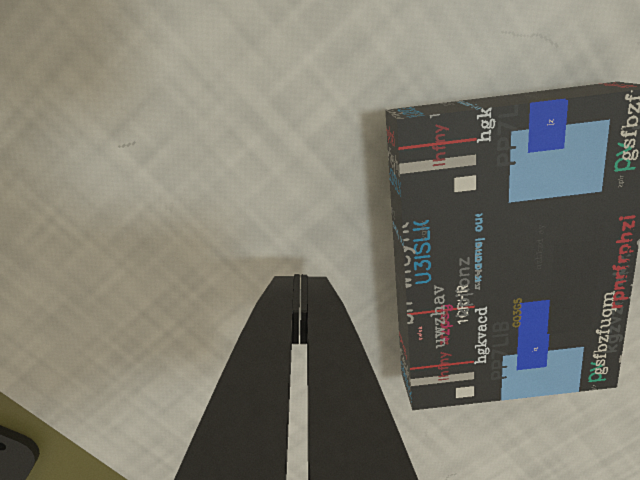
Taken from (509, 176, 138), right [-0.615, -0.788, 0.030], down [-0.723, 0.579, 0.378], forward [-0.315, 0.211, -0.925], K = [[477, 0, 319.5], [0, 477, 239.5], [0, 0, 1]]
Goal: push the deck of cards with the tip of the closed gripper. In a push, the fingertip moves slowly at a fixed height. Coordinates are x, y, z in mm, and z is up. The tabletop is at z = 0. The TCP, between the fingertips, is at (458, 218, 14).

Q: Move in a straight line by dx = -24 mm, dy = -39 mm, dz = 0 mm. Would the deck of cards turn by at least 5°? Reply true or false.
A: false

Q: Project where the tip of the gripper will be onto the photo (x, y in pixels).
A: (456, 272)

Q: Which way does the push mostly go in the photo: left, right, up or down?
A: right
